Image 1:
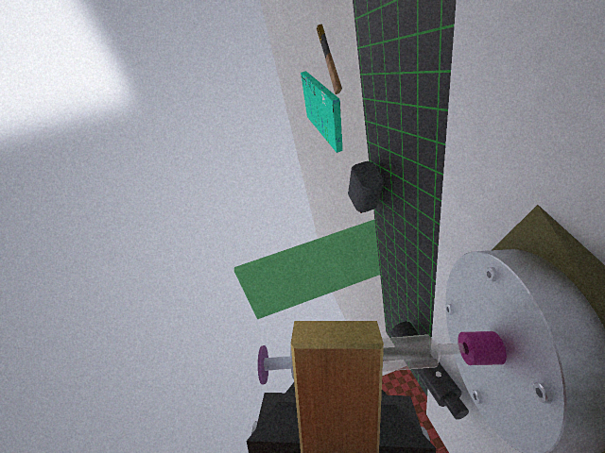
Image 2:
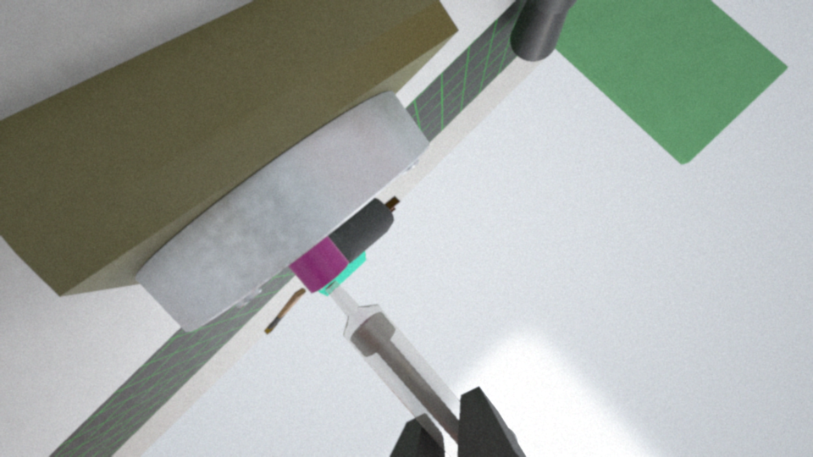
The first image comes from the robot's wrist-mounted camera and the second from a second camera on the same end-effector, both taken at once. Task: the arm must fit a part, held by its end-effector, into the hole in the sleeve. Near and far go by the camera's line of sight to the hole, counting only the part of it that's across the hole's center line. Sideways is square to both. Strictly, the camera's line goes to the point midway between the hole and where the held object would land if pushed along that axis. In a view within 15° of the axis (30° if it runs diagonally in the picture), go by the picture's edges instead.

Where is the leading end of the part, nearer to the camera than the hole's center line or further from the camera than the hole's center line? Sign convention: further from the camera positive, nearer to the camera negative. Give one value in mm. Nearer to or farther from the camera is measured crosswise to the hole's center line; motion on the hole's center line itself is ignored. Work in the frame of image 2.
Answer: -0.2
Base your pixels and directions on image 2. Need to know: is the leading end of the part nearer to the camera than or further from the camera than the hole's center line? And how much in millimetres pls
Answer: nearer, 0.2 mm
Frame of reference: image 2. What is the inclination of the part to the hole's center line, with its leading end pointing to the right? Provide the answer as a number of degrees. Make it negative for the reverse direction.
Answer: -1
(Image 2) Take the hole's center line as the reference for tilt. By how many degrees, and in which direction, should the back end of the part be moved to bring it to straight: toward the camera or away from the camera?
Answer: 3°, away from the camera
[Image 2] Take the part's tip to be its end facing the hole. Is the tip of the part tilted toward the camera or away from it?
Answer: away
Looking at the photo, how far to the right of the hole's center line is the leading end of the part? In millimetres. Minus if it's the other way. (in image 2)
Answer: -1.2
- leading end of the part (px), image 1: x=462, y=347
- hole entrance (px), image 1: x=465, y=348
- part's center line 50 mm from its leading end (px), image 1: x=348, y=357
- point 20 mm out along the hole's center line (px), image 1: x=419, y=349
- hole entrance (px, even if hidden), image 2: x=329, y=277
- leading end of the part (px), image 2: x=330, y=284
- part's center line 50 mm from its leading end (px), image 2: x=438, y=409
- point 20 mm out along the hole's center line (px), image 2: x=373, y=329
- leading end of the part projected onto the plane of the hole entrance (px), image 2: x=326, y=280
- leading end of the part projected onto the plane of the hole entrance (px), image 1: x=466, y=347
